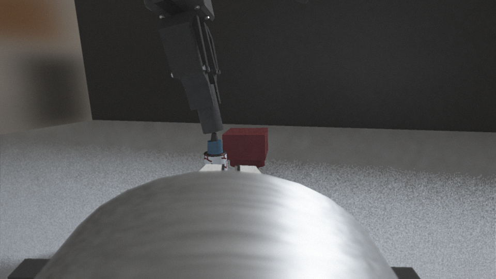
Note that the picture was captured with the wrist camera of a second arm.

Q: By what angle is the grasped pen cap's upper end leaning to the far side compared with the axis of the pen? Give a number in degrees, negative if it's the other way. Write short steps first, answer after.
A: If it were straight, the grasped pen cap would be seen about 80° from end-on
It's seen about 83° from end-on
Its upper end leans 83 - 80 = 3° to the far side, so its lower end points to the near side
Final answer: 3
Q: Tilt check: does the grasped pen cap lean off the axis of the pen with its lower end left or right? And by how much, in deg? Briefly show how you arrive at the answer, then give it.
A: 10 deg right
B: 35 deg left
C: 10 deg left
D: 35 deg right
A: Lower end at (213, 131)
20 mm back along its center line: (208, 111)
If it were straight, that would be at (212, 111)
The difference has a component of 3.4 px left
At about 1.01 px/mm, that's 3.4 / 1.01 = 3.4 mm
Its upper end leans asin(3.4 / 20) = 10° that way, so its lower end points right
Final answer: A
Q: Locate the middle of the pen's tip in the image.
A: (213, 132)
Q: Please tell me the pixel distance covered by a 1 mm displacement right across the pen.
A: 1.0
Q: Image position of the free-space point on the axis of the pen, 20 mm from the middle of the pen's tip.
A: (212, 113)
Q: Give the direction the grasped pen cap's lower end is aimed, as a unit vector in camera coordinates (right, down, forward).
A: [0.20, 0.96, 0.17]
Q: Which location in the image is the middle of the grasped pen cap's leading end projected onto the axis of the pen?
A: (213, 131)
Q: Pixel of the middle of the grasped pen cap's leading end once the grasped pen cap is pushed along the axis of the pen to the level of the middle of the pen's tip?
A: (213, 133)
